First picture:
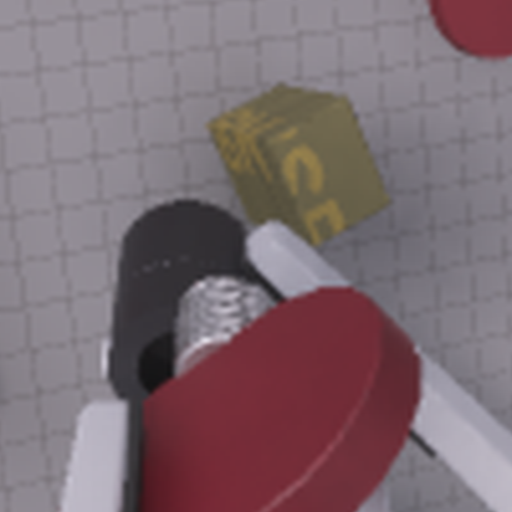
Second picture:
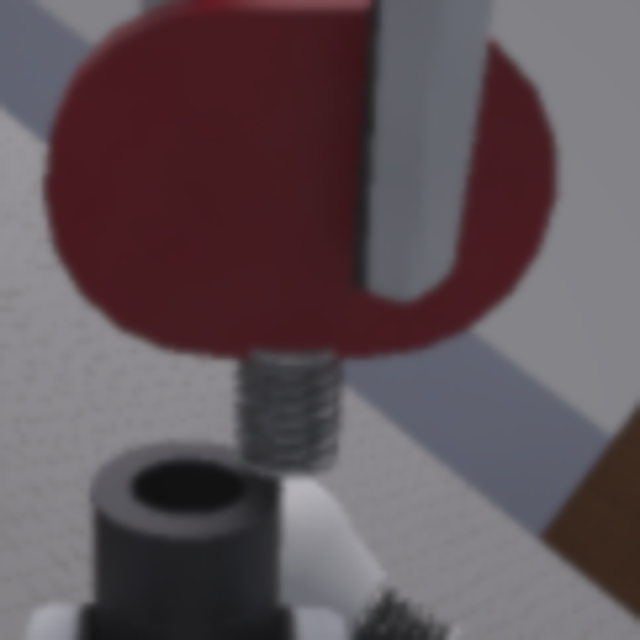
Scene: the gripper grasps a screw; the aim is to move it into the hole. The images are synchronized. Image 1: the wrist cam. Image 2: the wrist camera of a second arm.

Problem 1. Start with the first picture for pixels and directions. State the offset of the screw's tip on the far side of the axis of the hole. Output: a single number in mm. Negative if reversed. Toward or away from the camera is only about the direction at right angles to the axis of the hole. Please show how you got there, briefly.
The first picture: tip at [223, 312], hole at [183, 369]
The second picture: tip at [285, 455], hole at [187, 486]
Let g be the gap along the axis, d the offset away from the first picture's camera, and s the offset to the right in the first picture
s ≈ 4.3 mm
In the first picture it looks -6.3 mm out along the axis: 0.58 g + 0.81 d - 0.02 s = -6.3
In the second picture it looks 2.9 mm out along the axis: 0.87 g - 0.37 d - 0.32 s = 2.9
Solving: g = 1.3 mm, d = -8.6 mm
Final answer: -8.6
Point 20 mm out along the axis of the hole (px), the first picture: [179, 485]
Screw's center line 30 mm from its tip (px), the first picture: [224, 493]
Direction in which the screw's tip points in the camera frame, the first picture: [-0.02, -0.52, 0.86]
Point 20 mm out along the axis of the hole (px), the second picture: [189, 275]
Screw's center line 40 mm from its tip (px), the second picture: [306, 3]
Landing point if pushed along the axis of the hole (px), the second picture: [284, 467]
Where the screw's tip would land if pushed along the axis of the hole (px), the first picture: [223, 306]
